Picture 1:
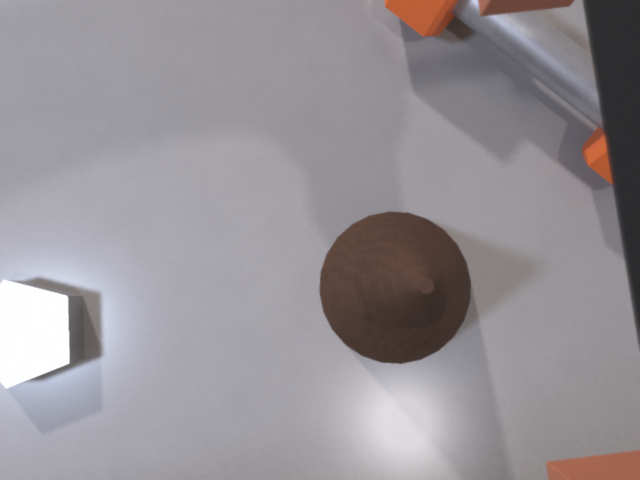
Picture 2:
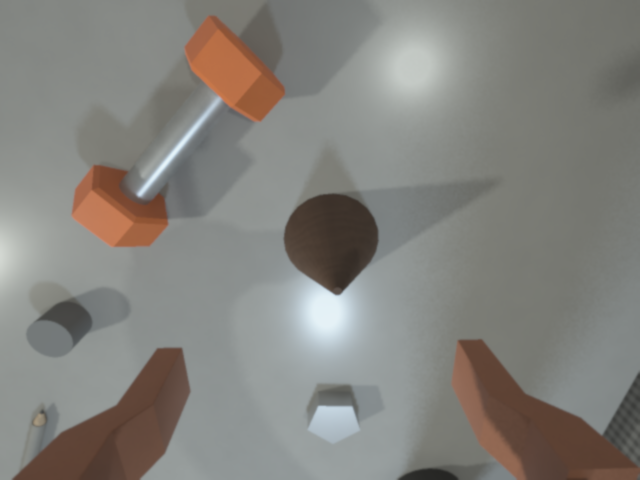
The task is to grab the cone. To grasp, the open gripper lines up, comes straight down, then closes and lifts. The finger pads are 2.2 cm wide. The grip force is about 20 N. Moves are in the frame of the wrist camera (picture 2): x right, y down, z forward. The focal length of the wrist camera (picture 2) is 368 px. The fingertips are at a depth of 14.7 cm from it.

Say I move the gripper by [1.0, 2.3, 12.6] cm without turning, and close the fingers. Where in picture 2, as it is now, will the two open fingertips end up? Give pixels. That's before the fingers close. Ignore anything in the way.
[261, 341] and [405, 337]

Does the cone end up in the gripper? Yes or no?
No

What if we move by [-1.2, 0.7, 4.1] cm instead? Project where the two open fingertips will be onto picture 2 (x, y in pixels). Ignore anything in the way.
[192, 355] and [402, 350]

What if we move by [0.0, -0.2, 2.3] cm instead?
[204, 349] and [436, 343]
